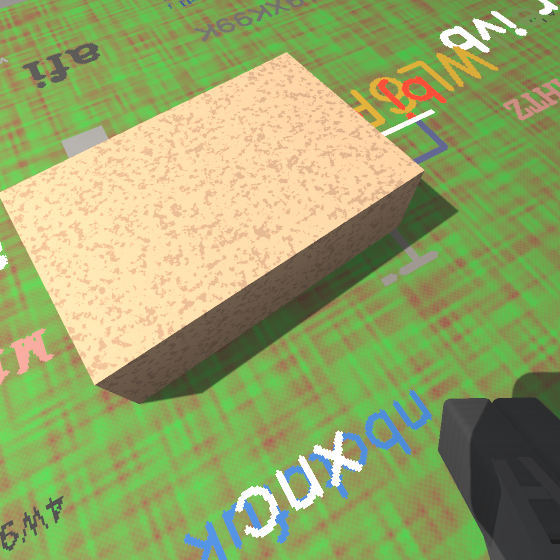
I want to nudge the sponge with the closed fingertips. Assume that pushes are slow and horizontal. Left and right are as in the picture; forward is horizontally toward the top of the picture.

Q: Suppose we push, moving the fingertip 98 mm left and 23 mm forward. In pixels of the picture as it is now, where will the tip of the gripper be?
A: (78, 332)

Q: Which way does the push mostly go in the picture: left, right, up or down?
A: left

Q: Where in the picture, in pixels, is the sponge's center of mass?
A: (219, 211)

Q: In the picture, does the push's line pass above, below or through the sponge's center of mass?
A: Below it

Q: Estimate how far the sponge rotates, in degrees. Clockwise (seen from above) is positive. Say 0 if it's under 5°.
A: 23

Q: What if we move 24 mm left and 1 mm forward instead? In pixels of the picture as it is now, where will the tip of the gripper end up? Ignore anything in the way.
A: (380, 421)
